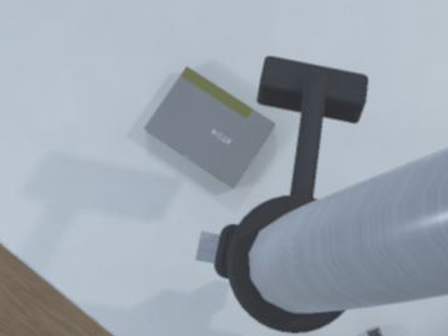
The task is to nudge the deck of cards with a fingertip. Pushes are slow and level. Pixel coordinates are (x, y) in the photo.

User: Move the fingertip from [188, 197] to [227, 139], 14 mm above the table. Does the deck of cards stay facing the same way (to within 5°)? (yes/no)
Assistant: no
